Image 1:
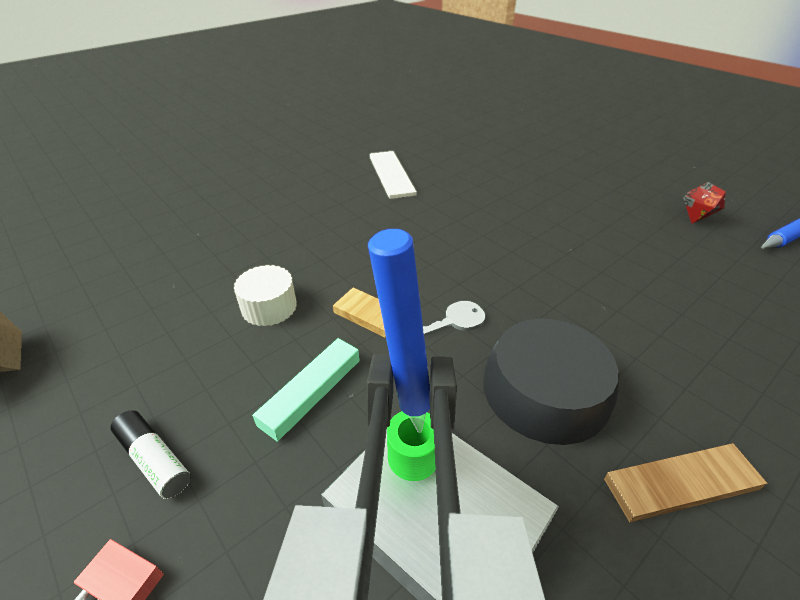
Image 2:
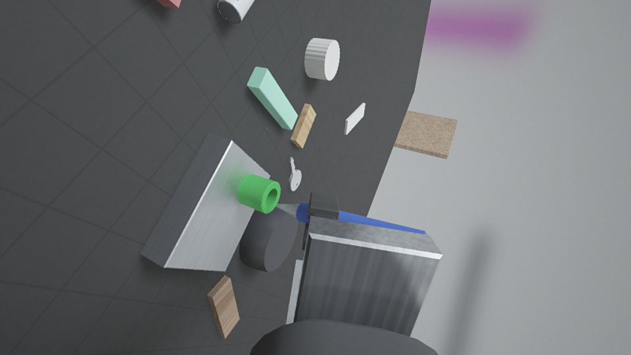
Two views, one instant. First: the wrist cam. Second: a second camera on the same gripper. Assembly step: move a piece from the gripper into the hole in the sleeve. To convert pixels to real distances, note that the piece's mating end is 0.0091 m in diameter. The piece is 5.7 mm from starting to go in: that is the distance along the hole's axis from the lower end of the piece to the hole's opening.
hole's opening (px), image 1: (414, 431)
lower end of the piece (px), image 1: (419, 431)
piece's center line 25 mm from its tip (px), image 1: (413, 392)
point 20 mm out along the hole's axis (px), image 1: (415, 402)
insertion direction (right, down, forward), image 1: [0.01, 0.74, 0.67]
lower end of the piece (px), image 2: (275, 205)
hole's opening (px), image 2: (271, 197)
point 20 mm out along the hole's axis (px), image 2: (297, 207)
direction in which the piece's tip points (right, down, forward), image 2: [-0.90, -0.16, 0.40]
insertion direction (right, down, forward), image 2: [-0.89, -0.28, 0.37]
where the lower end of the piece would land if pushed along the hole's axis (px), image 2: (268, 202)
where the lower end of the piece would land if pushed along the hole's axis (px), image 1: (419, 438)
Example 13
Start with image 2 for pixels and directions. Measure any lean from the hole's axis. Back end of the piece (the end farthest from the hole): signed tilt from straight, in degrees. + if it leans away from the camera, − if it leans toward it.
-3°
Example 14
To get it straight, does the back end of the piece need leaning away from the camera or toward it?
Away from the camera
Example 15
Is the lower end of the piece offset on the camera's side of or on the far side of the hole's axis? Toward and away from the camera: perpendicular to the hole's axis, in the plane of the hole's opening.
camera's side
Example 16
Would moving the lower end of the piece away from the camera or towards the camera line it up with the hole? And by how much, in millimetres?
2 mm away
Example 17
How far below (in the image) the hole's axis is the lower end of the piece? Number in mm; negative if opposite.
4
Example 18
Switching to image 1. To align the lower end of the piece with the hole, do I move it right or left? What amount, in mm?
2 mm left
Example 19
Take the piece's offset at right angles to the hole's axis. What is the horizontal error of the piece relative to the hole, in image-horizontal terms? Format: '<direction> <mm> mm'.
right 2 mm
